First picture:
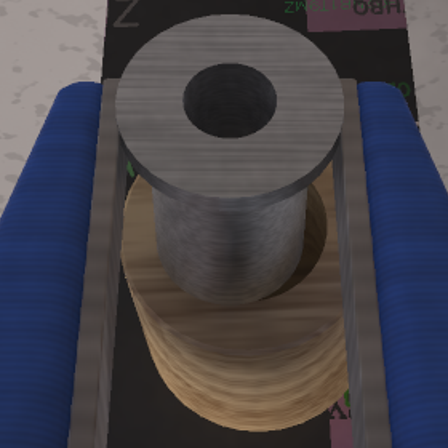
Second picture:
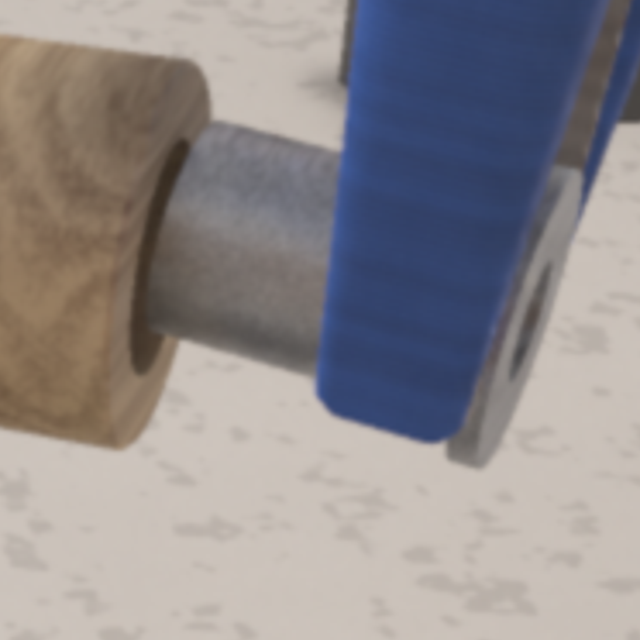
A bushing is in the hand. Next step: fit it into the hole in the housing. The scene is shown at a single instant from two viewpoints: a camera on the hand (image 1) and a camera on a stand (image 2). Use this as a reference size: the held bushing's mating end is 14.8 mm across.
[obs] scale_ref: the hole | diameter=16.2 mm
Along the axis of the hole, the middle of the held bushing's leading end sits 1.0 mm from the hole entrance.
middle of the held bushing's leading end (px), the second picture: (187,226)

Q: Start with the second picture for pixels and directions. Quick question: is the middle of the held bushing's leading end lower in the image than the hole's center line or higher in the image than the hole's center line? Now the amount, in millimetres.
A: higher, 2.3 mm
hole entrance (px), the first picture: (247,224)

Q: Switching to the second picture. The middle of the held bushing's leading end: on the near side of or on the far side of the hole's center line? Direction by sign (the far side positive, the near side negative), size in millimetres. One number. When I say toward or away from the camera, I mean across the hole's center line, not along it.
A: 0.9

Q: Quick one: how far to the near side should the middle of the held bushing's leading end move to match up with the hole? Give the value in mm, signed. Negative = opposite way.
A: 0.9
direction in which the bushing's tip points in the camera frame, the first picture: [0.00, 0.71, 0.70]
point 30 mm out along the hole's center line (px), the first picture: (226,59)
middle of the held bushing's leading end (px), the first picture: (229,237)
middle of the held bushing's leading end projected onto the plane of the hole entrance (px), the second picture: (171,223)
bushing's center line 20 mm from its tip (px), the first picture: (229,116)

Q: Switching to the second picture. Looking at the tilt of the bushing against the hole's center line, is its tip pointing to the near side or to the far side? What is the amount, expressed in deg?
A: far side, 1.5°
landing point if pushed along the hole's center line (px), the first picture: (230,241)

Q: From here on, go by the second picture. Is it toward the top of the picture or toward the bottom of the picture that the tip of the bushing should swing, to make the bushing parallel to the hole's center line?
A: down
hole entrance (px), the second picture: (162,257)
